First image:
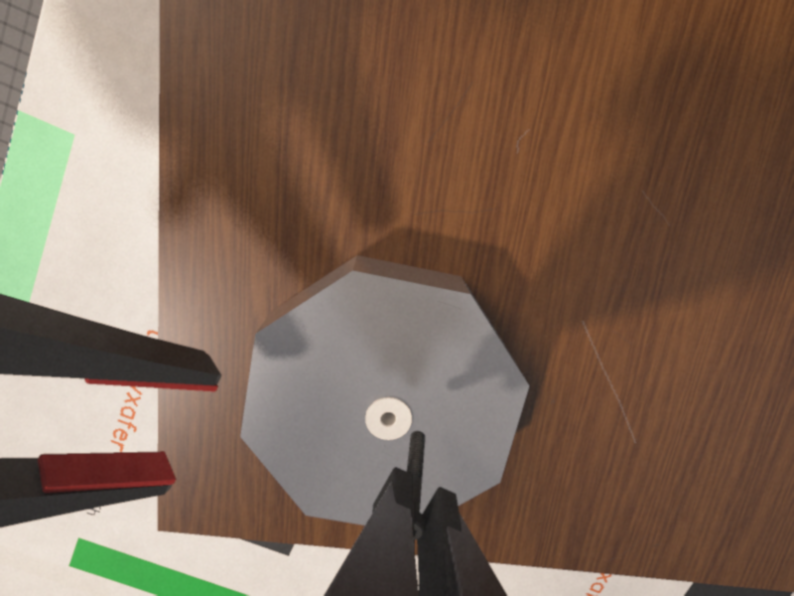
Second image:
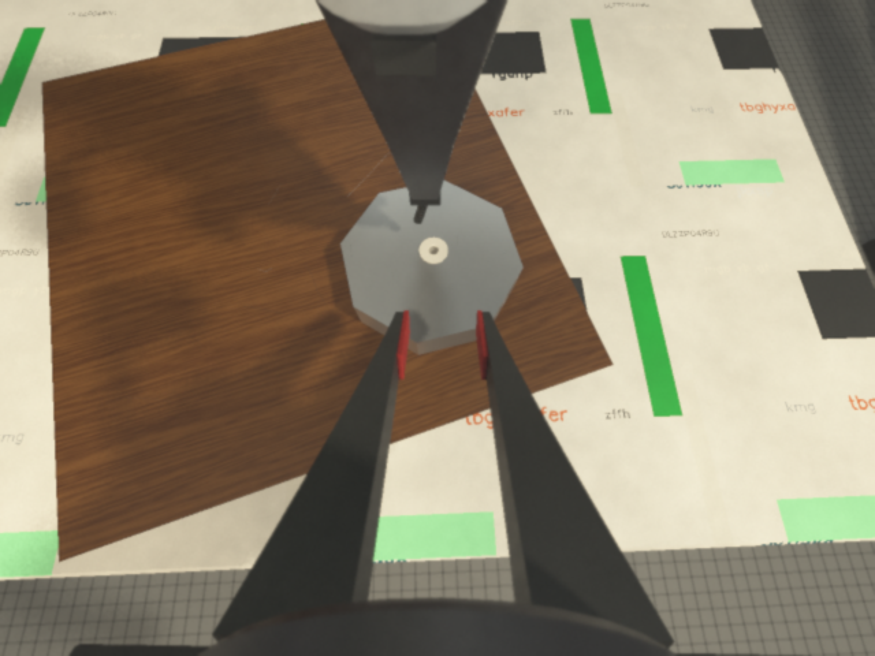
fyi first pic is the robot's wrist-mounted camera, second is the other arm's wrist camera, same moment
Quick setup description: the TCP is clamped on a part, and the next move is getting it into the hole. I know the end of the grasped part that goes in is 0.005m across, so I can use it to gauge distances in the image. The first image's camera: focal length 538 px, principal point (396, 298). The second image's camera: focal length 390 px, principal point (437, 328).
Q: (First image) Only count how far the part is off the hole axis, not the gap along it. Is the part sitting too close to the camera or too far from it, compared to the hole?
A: Too close
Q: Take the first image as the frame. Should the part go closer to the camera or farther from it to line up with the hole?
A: Farther
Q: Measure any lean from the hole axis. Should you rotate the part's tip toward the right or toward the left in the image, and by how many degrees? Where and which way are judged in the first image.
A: Toward the left, 7°
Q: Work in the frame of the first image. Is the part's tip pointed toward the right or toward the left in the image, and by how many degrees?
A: Toward the right, 7°
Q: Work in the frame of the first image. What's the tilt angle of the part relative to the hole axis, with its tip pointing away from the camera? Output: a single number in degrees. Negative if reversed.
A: -11
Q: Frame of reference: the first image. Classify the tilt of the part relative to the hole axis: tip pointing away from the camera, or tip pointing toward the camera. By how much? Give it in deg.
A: toward, 11 degrees
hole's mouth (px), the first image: (388, 419)
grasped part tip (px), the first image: (417, 436)
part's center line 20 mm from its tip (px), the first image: (413, 484)
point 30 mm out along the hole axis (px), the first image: (388, 468)
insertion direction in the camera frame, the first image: [-0.01, -0.28, 0.96]
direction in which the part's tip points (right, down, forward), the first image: [0.10, -0.46, 0.88]
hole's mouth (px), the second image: (433, 250)
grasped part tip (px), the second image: (417, 220)
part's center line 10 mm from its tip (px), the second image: (421, 209)
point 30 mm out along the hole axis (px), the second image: (433, 219)
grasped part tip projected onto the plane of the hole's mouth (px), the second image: (419, 240)
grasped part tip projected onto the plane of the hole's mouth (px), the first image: (415, 407)
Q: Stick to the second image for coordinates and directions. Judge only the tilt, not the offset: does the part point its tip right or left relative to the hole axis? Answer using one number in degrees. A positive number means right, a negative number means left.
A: -13
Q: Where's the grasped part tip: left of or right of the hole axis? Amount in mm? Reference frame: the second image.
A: left, 8.1 mm
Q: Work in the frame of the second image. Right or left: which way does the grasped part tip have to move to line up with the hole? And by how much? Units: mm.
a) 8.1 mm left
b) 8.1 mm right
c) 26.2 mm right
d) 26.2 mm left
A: b
